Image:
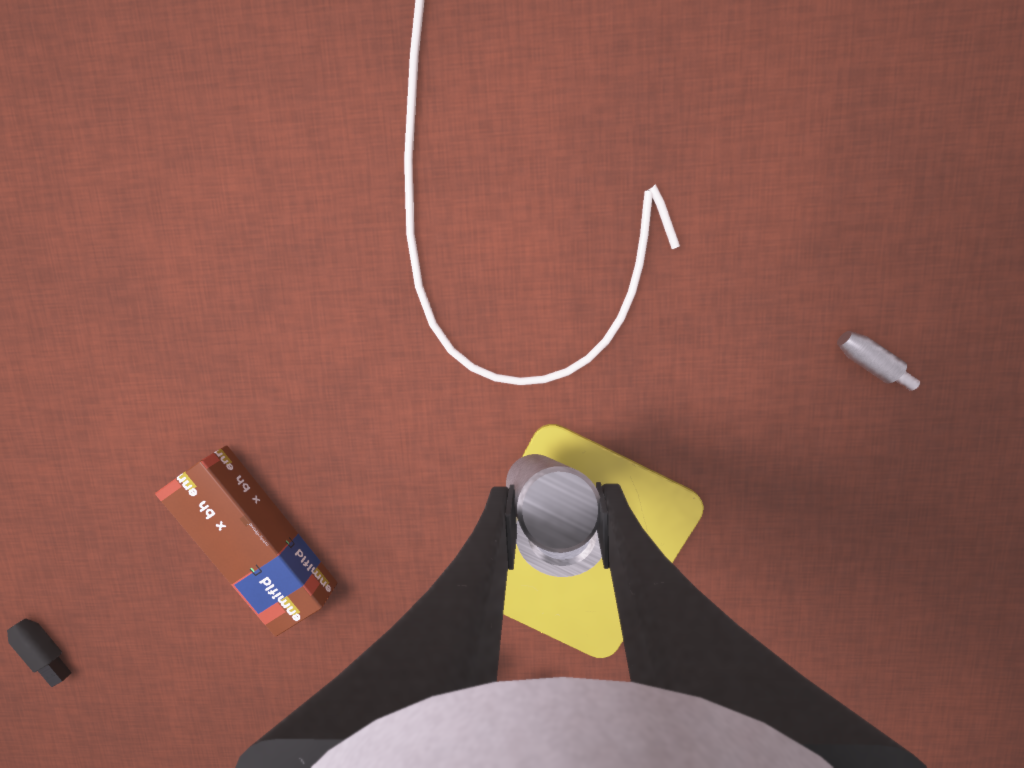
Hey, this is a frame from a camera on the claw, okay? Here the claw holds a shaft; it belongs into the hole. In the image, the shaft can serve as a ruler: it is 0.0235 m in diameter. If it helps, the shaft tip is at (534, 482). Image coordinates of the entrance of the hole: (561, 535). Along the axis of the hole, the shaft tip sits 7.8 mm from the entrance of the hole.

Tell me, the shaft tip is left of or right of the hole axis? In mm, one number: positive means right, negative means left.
-11
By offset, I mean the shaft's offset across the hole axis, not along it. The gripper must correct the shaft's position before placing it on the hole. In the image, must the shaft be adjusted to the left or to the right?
To the right
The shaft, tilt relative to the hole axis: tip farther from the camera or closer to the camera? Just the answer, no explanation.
Farther
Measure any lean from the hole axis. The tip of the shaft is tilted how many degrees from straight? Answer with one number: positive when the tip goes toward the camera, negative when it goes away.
-17.2°
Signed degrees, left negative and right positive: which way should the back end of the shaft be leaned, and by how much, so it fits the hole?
-6.5°
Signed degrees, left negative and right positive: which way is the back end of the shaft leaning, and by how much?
+6.5°
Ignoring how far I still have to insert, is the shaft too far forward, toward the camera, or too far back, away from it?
It's too far forward.
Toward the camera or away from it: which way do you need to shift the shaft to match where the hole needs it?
Away
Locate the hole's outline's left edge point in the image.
(532, 534)
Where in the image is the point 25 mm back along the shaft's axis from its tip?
(541, 489)
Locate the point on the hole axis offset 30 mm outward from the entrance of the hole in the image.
(564, 573)
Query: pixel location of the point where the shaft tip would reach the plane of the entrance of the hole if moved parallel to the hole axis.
(535, 475)
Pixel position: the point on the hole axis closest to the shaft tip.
(562, 544)
